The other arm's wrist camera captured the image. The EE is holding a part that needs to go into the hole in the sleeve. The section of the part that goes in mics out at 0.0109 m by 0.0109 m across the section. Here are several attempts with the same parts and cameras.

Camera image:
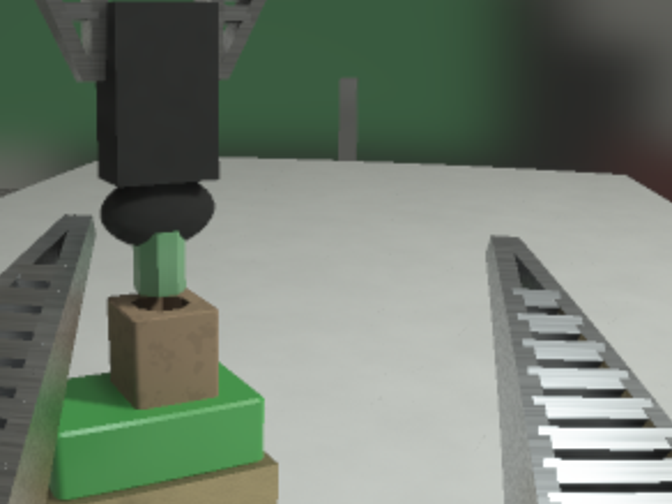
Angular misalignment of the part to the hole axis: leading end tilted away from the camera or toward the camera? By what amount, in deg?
0.0 degrees

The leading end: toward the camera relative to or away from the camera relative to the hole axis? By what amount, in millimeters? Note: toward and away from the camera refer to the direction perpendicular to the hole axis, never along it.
Away, 0.4 mm

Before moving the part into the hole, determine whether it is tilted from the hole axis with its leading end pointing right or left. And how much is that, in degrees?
0.0 degrees
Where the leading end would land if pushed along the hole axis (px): (160, 302)
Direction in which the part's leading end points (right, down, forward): [0.00, 0.97, 0.25]

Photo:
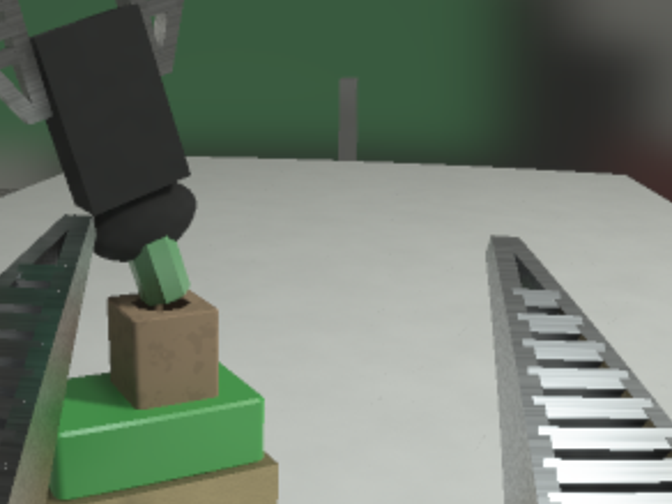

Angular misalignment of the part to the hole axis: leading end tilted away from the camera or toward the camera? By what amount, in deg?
Away, 5.8 degrees

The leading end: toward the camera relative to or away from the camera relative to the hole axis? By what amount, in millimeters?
Away, 0.8 mm

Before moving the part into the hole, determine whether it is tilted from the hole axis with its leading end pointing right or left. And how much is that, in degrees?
Right, 16.3 degrees
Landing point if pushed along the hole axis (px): (166, 301)
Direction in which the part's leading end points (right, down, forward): [0.27, 0.89, 0.36]
